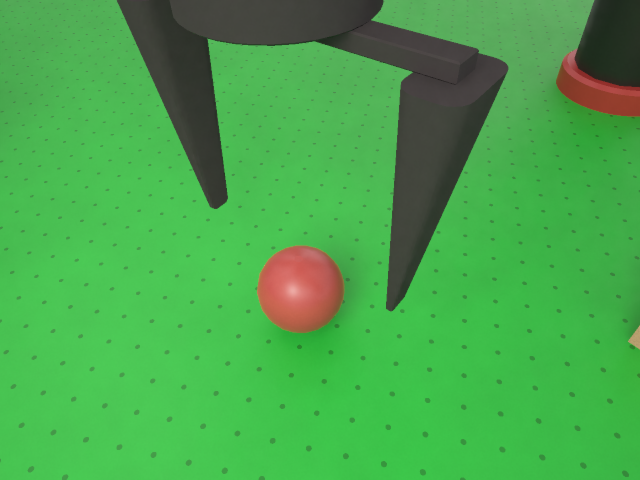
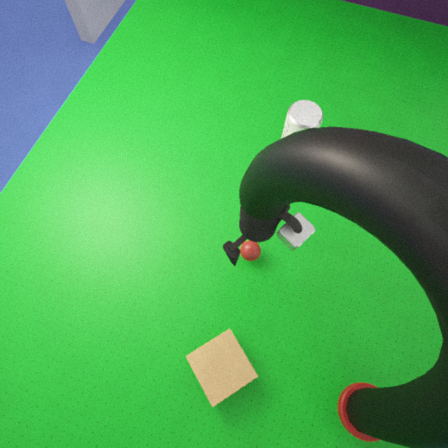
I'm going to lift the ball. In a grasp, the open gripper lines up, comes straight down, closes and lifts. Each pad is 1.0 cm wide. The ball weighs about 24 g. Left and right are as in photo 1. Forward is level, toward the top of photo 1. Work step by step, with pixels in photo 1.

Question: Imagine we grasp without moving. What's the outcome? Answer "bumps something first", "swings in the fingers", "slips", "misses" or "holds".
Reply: Open fingertips: (221, 205) and (391, 302)
Their height above the table: 4.6 cm
Way in: clear.
Between the pads: nothing. They close 0.4 cm short of it.
Answer: misses
